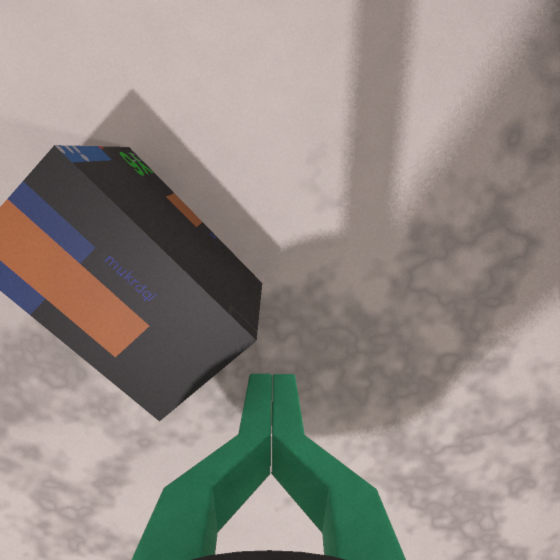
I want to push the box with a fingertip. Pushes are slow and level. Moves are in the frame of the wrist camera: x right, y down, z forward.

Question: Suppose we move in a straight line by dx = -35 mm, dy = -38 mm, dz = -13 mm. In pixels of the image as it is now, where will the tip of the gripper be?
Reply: (169, 296)

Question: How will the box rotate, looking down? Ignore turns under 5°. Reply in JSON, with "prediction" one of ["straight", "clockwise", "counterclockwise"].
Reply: {"prediction": "straight"}
